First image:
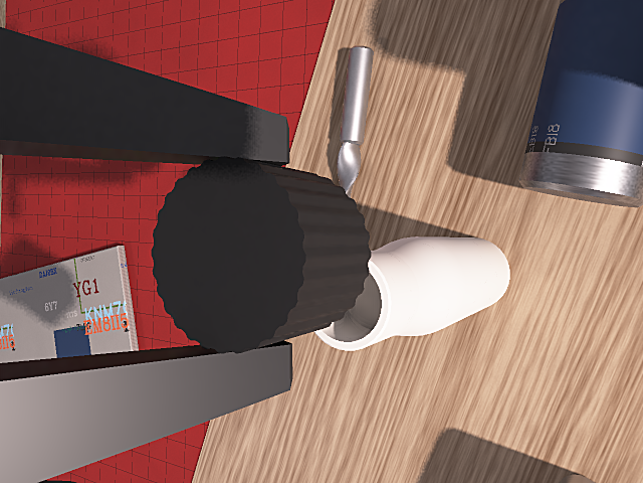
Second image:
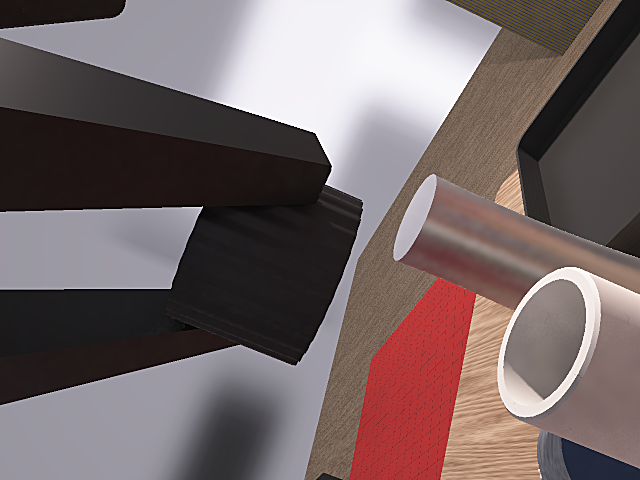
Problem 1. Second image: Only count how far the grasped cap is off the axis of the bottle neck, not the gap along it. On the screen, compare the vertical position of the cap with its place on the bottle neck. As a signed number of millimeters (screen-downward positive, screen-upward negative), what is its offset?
+4.1 mm
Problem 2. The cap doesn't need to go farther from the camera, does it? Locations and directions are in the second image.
No, it doesn't.
